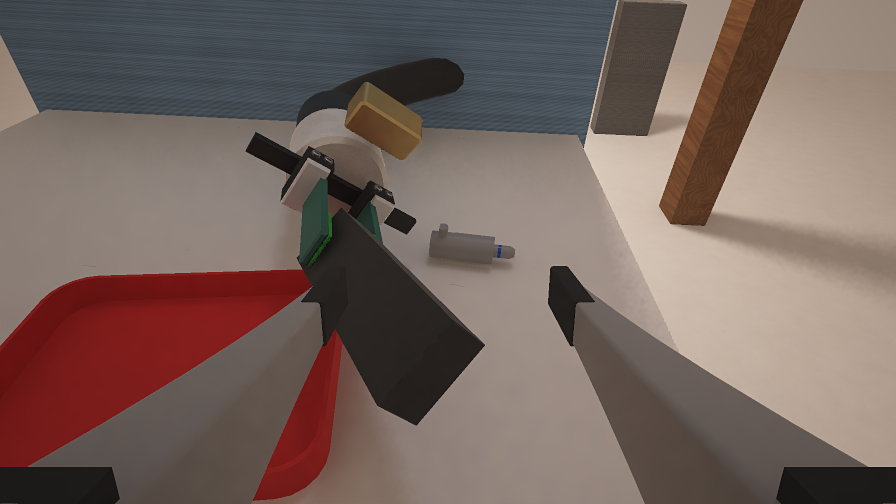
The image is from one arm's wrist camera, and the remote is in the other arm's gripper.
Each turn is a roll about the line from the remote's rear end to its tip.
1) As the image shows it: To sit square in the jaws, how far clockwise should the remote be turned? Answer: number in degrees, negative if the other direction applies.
-13
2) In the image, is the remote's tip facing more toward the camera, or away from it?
toward
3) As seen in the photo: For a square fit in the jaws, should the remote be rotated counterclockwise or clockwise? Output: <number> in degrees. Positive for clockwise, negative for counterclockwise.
-13
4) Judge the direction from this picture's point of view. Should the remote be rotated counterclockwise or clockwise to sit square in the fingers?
counterclockwise
